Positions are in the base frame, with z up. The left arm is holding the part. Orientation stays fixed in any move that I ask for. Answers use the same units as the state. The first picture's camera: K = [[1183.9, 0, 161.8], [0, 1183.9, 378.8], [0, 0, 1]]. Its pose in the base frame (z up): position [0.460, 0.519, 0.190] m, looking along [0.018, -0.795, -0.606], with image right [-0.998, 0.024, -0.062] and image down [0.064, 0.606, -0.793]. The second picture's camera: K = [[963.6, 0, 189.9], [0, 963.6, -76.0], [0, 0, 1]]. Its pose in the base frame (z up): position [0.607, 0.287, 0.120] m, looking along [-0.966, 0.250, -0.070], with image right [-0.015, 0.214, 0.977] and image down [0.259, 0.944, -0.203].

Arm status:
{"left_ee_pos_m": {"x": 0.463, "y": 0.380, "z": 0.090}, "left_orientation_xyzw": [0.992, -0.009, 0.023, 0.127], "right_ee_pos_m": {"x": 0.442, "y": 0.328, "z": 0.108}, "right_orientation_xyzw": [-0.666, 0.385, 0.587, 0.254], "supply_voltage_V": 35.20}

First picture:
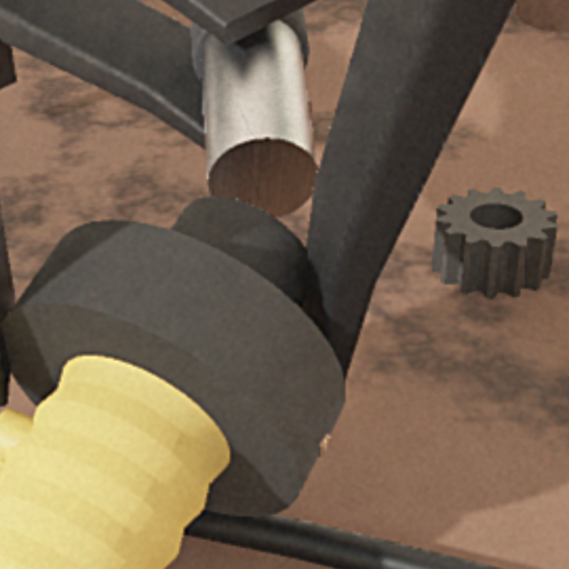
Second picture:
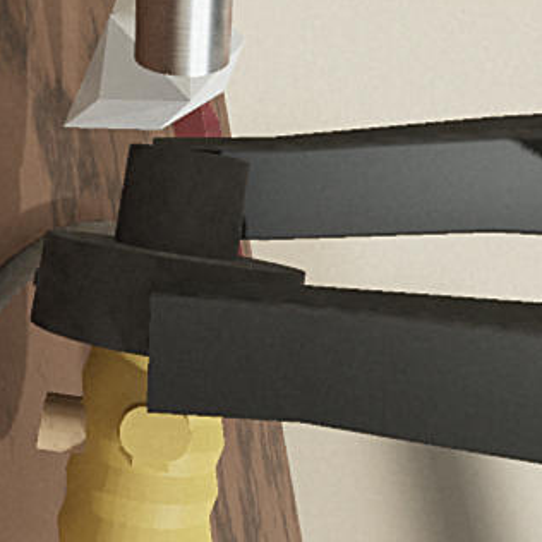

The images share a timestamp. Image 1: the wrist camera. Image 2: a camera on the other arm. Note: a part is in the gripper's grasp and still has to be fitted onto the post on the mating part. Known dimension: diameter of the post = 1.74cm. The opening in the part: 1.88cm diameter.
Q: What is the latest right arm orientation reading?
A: [-0.666, 0.385, 0.587, 0.254]

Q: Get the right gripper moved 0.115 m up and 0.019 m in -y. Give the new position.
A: {"x": 0.442, "y": 0.309, "z": 0.223}

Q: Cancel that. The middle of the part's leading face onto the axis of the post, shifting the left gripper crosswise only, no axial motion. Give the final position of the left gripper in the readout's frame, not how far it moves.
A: {"x": 0.459, "y": 0.380, "z": 0.088}
